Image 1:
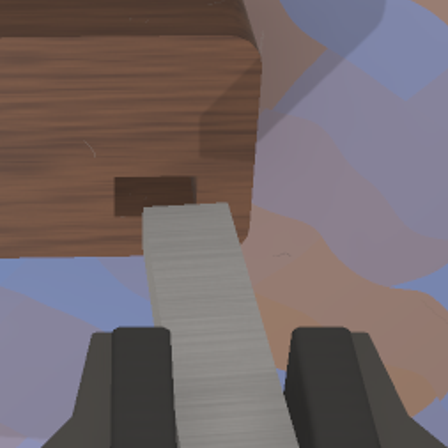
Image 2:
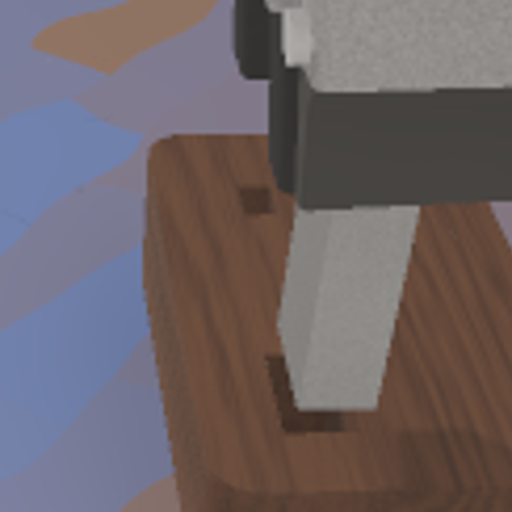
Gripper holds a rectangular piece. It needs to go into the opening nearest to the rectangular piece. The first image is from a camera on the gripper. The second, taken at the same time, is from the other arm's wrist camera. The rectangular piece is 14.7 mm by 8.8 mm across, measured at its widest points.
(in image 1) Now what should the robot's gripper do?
Tilt the rectangular piece's rear end 4° left, pivoting on its tip. Shift the rectangular piece 4.6 mm left. Then guide it straight in.
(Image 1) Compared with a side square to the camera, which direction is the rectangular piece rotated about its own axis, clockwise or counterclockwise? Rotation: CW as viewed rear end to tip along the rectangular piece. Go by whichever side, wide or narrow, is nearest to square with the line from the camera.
clockwise
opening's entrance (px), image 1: (155, 196)
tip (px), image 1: (184, 225)
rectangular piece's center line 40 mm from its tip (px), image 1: (228, 428)
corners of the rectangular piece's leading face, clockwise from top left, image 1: (143, 207), (227, 202), (225, 242), (142, 247)
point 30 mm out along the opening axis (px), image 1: (166, 328)
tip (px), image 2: (325, 365)
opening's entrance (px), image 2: (311, 392)
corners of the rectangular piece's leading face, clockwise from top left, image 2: (277, 324), (351, 324), (375, 409), (297, 409)
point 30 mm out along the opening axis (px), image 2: (340, 175)
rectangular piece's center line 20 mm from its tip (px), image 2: (352, 223)
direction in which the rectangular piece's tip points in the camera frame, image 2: [-0.11, 0.68, 0.73]
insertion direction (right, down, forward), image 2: [-0.08, 0.72, 0.69]
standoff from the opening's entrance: 7.6 mm
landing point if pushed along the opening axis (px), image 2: (318, 417)
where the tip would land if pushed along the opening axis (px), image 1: (181, 196)
